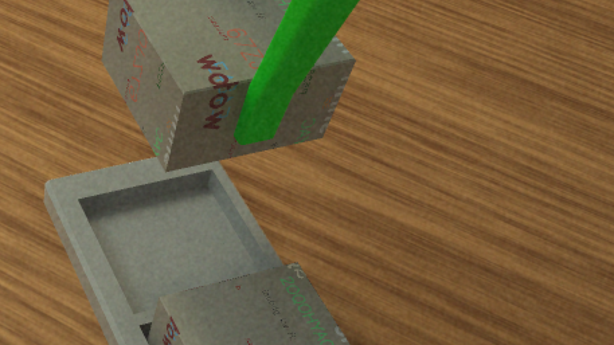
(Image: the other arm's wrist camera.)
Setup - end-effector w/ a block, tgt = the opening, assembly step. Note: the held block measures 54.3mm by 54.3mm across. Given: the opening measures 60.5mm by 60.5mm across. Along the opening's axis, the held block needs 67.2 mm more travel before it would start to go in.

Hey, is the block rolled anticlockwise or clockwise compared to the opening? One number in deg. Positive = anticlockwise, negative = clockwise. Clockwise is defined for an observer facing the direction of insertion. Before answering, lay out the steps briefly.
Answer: Across its bottom, its midline runs from (131, 115) to (282, 84)
Matched to the opening, that would run from (131, 115) to (282, 84)
So it's rolled about 0°
Final answer: 0
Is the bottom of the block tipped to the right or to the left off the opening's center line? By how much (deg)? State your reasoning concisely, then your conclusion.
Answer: Bottom at (208, 99)
20 mm back along its center line: (222, 46)
If it were straight, that would be at (222, 46)
The difference has a component of 0.1 px to the right
At about 3.3 px/mm, that's 0.1 / 3.3 = 0.0 mm
Its rear end leans asin(0.0 / 20) = 0° that way
Final answer: 0°
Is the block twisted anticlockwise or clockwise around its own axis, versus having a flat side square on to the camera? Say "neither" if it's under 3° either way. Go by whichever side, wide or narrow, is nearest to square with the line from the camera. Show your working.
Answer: Across its bottom, its midline runs from (131, 115) to (282, 84)
Square to the camera, that would run from (127, 81) to (291, 118)
So it's rolled about 35° anticlockwise
Final answer: anticlockwise
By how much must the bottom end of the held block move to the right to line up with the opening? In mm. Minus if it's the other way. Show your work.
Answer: Bottom at (208, 99), opening at (175, 237)
Gap along the axis ≈ 67.2 mm
Pushed straight in, it lands at (171, 238)
Its miss has a component of 3.3 px to the left
Scale that way ≈ 2.54 px/mm
Offset = 3.3 / 2.54 = 1.3 mm
Final answer: 1.3
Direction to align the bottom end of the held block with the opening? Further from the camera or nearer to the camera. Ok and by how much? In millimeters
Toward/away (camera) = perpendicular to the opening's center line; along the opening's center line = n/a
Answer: 0.9 mm further
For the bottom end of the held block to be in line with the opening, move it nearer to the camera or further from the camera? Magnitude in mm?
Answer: 0.9 mm further
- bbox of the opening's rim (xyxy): [77, 169, 278, 314]
